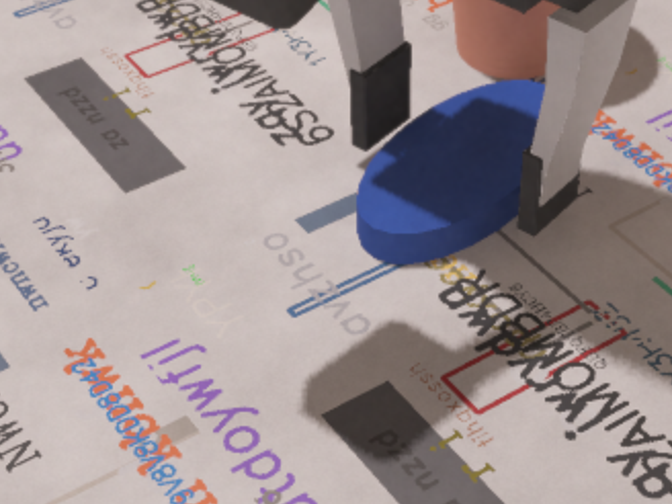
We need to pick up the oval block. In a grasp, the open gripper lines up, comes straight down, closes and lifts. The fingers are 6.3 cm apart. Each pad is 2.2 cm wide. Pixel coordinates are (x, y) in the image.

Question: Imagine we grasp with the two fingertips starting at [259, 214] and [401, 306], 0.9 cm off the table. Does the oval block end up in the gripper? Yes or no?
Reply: No
